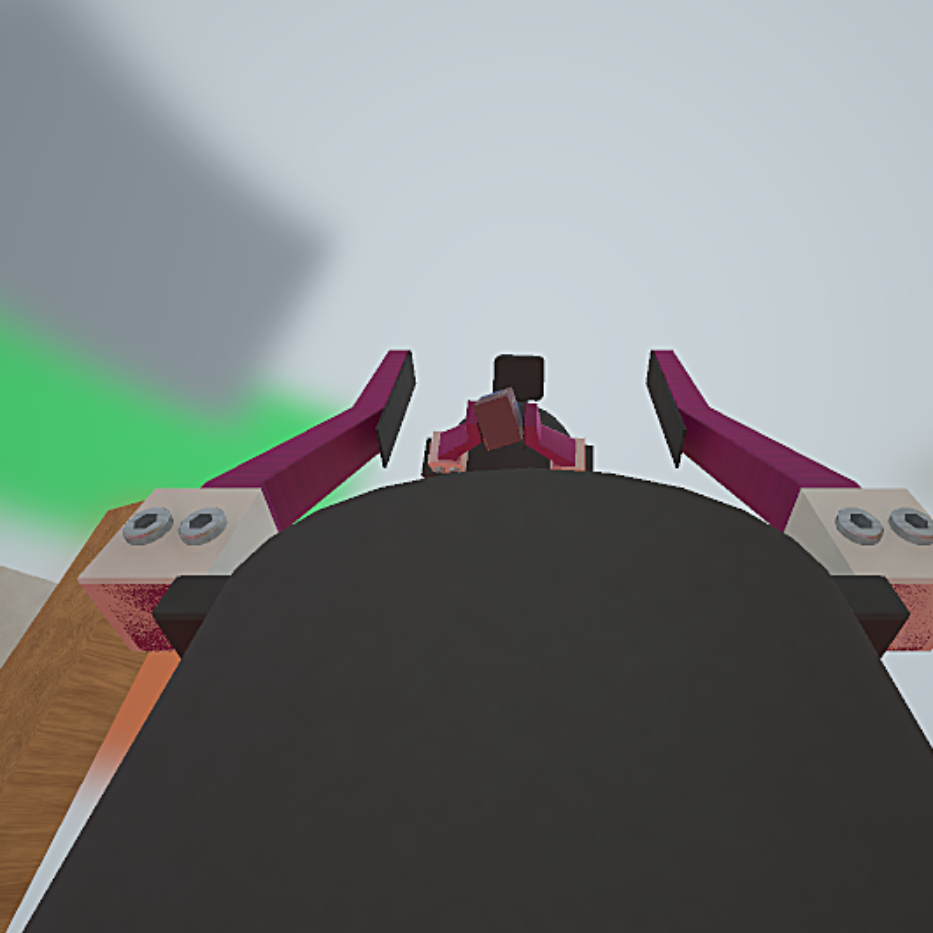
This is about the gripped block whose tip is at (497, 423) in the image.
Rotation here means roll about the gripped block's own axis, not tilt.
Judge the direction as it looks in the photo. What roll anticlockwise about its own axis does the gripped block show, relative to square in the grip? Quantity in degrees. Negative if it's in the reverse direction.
20
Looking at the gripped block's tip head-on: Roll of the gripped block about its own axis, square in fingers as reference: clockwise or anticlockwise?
anticlockwise
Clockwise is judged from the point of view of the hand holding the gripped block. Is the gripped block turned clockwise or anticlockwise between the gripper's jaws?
clockwise
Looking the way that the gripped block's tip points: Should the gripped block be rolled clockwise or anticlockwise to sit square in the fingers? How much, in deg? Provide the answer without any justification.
anticlockwise, 20°
